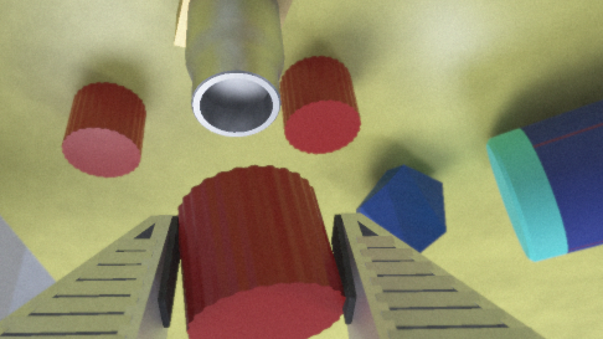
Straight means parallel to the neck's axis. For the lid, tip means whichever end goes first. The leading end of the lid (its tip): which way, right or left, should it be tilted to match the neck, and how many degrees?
Right, 6.9°
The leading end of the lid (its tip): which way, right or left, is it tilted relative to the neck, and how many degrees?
Left, 6.9°
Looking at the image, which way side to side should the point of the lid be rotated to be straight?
Right
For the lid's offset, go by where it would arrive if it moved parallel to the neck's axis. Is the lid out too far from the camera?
No
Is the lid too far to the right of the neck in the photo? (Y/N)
Y
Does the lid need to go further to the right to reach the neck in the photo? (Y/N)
N
